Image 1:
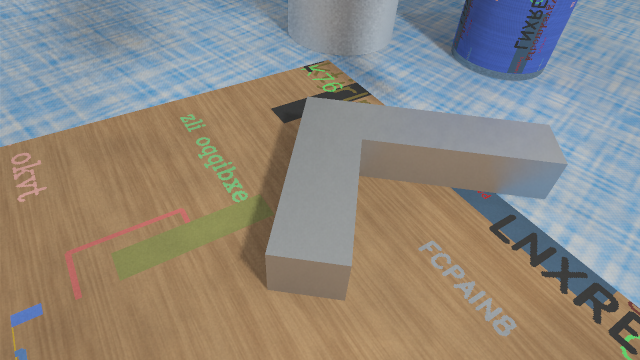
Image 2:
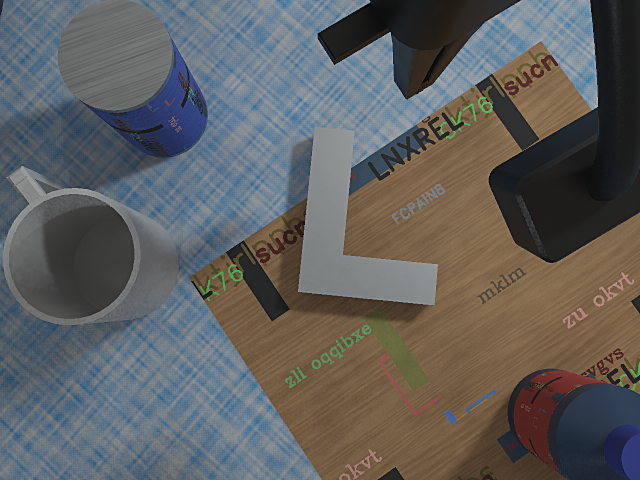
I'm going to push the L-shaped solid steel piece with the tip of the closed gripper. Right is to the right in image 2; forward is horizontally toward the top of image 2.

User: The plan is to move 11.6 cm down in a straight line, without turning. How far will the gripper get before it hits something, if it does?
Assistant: All the way
